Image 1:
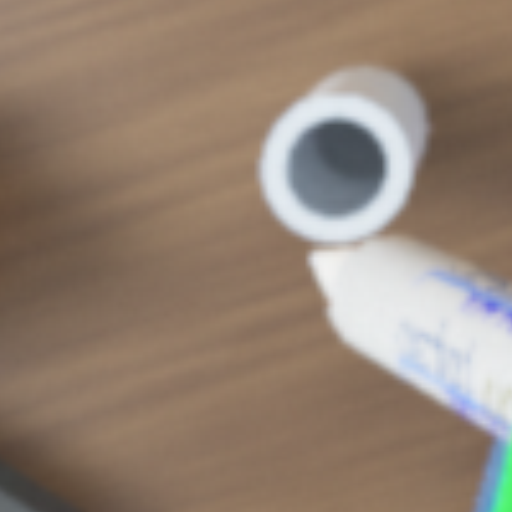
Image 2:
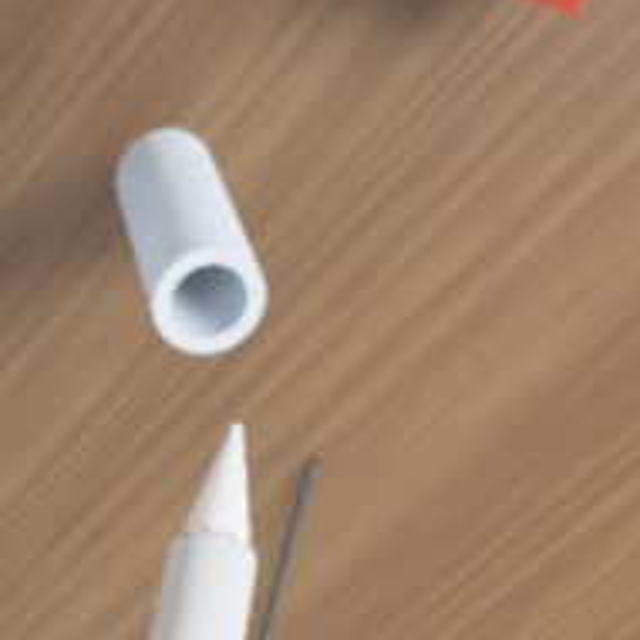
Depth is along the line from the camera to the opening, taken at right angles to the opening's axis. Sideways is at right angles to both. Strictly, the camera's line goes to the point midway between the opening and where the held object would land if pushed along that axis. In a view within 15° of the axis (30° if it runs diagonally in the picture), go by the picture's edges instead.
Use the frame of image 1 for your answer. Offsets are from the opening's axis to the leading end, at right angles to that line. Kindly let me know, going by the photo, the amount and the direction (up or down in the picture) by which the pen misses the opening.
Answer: Down, 4.2 mm

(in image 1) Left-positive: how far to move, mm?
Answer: 1.4 mm

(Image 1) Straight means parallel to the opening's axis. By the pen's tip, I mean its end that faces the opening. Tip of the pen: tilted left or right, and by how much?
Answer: Left by 19°

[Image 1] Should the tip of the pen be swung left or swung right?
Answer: It should be swung right.

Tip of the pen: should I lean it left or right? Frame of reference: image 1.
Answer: Right.
